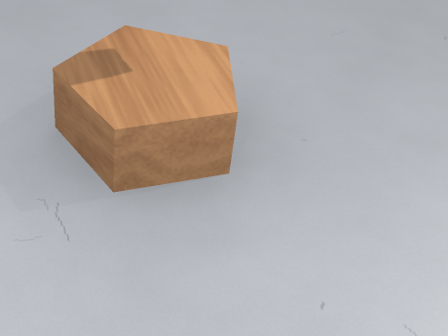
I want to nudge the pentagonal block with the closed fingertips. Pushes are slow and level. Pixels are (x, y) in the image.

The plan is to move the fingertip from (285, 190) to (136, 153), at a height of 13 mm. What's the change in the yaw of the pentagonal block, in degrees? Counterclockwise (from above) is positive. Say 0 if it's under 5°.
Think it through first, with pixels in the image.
In the image, it goes mostly left.
The center of mass is at (149, 103).
The push's line passes below the center of mass.
Pushing left, below the center of mass, turns it clockwise.
Answer: -21
